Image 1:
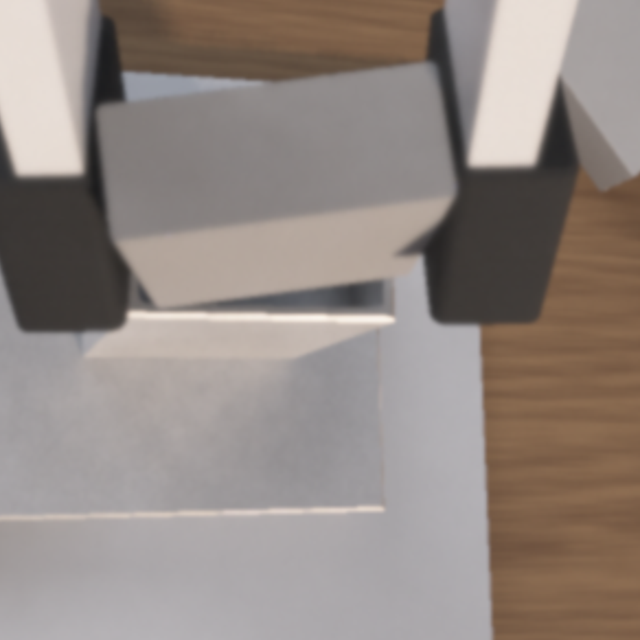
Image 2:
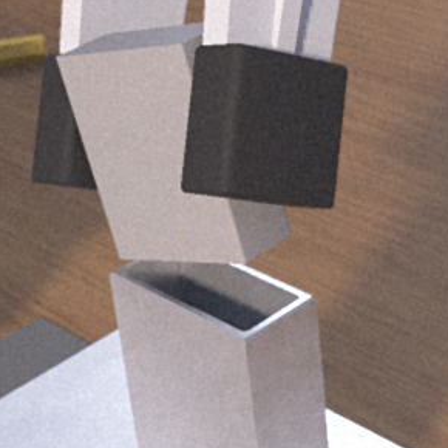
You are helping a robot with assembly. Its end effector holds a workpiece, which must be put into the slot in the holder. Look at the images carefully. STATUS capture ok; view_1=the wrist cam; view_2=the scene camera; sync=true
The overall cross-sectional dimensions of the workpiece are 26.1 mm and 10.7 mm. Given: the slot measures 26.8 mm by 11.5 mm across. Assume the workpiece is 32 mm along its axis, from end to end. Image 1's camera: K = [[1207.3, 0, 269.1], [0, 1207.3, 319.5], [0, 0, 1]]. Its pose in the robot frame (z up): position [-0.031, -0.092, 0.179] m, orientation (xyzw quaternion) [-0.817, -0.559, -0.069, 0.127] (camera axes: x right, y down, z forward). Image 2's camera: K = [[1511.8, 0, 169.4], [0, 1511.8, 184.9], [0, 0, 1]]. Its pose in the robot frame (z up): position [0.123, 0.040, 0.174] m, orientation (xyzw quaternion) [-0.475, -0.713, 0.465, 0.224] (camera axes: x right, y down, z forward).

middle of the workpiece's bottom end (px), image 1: [276, 240]
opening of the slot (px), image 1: [263, 252]
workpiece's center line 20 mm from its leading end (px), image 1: [275, 190]
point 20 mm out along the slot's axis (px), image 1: [319, 212]
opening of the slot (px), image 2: [209, 283]
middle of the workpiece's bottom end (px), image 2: [203, 246]
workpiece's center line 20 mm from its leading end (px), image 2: [164, 117]
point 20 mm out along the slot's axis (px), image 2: [193, 164]
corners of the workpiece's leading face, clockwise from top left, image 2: [118, 259], [166, 230], [293, 233], [245, 264]
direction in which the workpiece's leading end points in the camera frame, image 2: [0.28, 0.92, 0.26]
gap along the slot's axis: 6.3 mm
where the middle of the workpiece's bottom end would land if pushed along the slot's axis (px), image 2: [208, 283]
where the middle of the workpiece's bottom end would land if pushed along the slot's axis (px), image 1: [261, 251]
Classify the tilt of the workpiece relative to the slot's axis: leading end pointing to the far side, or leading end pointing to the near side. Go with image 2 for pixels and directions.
near side
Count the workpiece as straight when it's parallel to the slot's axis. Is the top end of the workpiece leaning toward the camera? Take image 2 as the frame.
No
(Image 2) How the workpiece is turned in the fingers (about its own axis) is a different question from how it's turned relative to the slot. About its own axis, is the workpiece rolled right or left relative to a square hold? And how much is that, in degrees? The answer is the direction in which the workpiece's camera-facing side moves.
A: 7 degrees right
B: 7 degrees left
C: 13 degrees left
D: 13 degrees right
A
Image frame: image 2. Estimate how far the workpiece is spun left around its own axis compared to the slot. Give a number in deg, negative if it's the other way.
-6
